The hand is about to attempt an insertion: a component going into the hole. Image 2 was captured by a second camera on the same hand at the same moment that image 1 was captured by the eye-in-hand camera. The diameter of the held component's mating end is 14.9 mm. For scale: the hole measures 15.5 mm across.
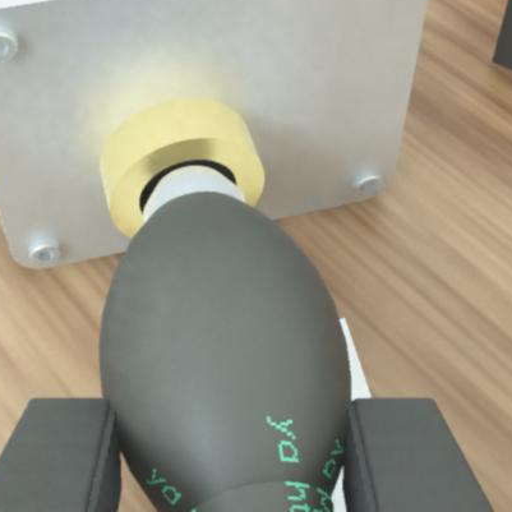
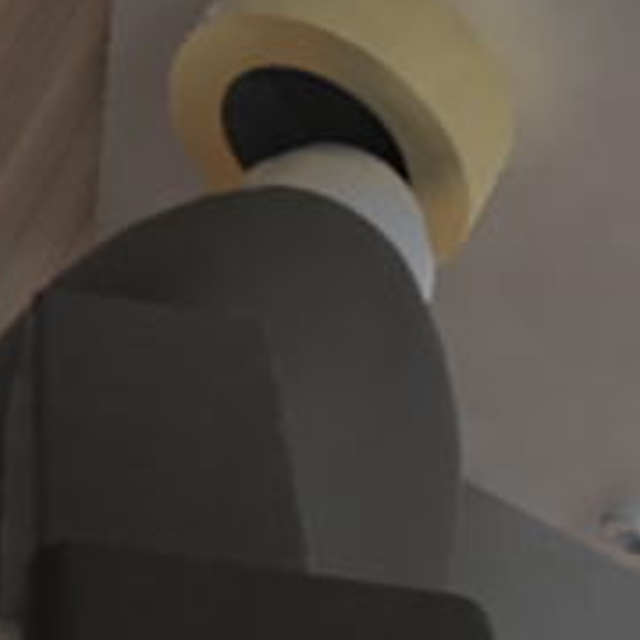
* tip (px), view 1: (191, 193)
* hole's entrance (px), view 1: (188, 194)
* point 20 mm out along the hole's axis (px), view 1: (221, 300)
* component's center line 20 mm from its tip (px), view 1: (211, 298)
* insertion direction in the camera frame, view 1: [-0.26, -0.69, 0.67]
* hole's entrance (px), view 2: (312, 150)
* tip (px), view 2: (348, 207)
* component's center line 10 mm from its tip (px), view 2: (299, 304)
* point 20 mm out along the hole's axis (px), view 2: (183, 349)
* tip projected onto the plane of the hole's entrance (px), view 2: (368, 174)
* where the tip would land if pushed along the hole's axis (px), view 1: (185, 175)
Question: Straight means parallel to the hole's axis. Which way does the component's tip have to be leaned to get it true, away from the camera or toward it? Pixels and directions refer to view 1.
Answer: Toward
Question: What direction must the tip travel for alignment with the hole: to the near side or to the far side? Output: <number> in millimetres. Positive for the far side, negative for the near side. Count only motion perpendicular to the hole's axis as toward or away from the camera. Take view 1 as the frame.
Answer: 4.5
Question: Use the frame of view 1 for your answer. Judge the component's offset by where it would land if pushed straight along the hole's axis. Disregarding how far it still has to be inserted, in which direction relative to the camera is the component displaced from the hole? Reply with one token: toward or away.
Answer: toward
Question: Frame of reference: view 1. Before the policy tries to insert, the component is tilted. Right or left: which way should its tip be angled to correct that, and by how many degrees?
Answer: Left, 5 degrees
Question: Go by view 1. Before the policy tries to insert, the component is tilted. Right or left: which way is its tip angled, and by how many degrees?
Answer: Right, 5 degrees
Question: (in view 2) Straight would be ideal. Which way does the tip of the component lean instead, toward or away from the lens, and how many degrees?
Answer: Away from the lens, 6°
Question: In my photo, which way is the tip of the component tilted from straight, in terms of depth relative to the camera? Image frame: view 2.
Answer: Away from the camera
